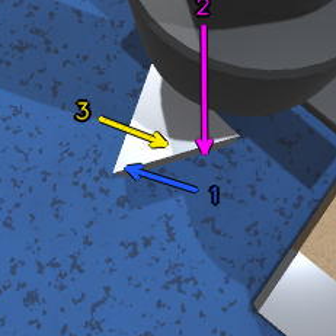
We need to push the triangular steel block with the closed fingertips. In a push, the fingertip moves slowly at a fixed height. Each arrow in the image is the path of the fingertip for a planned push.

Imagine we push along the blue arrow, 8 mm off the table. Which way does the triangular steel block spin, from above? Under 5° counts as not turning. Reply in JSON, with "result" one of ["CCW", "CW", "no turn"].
{"result": "CW"}
